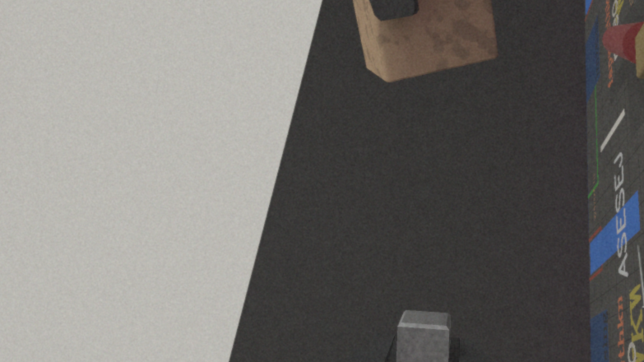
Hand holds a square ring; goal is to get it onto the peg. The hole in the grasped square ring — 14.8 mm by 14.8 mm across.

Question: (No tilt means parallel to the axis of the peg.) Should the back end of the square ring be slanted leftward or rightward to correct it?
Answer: It should be slanted rightward.
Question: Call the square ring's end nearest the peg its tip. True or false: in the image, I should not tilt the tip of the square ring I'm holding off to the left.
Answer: False
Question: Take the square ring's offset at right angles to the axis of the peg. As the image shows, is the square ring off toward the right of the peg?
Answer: No
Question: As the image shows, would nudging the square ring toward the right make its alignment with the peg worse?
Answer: No
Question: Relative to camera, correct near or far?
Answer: Far
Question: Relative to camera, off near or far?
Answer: Near
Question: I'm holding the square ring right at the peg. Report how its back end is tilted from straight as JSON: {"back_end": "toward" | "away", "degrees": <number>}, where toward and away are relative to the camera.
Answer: {"back_end": "toward", "degrees": 20}
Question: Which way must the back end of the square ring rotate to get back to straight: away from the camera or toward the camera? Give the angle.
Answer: Away from the camera, 20°
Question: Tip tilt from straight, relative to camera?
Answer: 20° away from the camera.
